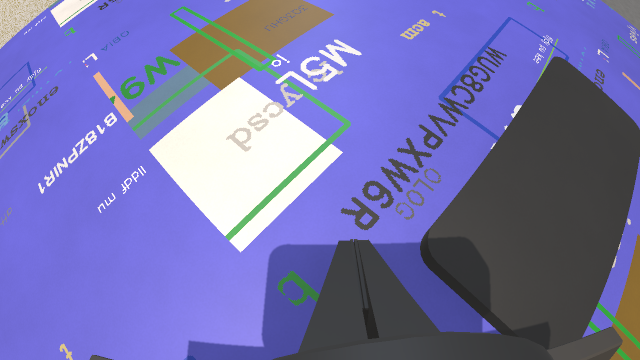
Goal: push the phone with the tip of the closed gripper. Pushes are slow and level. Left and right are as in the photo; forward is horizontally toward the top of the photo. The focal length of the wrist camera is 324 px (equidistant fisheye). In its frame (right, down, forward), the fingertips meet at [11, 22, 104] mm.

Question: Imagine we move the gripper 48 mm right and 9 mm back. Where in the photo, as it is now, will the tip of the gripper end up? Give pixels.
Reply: [488, 266]

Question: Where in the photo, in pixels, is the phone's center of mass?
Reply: [569, 174]

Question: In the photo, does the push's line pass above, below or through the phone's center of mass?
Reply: Below it

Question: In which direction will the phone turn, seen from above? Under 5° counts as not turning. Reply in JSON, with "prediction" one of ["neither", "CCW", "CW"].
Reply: {"prediction": "CCW"}

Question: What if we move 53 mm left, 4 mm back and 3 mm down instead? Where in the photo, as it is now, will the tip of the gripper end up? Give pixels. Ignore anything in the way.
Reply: [199, 259]

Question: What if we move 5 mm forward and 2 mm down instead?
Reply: [352, 235]
